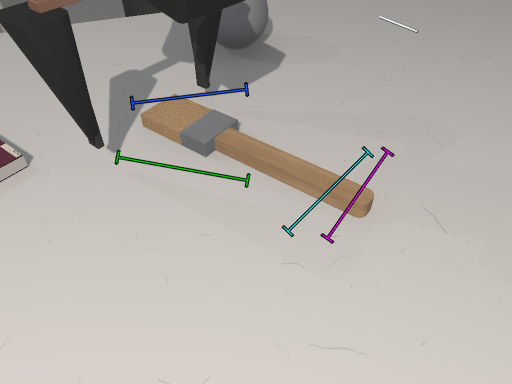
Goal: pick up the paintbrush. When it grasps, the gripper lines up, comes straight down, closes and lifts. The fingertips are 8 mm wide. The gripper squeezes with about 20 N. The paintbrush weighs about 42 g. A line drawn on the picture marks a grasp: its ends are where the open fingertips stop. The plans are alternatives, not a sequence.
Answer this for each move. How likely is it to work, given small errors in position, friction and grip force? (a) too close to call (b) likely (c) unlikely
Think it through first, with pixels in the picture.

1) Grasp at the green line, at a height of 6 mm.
Open fingertips: (117, 157) and (247, 180)
Way in: clear.
Between the pads: nothing. They close 15 mm to the side of it.
Answer: c

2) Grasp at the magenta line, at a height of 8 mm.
Open fingertips: (327, 238) and (387, 151)
Way in: clear.
The fingers overlap it by 4 mm from their tips.
Width at the pads: 17 mm
Once gripped, the pads press on it head-on.
Weight: about 42 g
Center of mass: (231, 142), 107 mm horizontally from the middle of where it's gripped
The pads can hold that.
Answer: b

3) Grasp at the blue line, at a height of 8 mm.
Open fingertips: (132, 103) and (246, 89)
Way in: clear.
The fingers overlap it by 4 mm from their tips.
They meet a corner or a slope.
That's too steep for friction to hold.
Answer: c
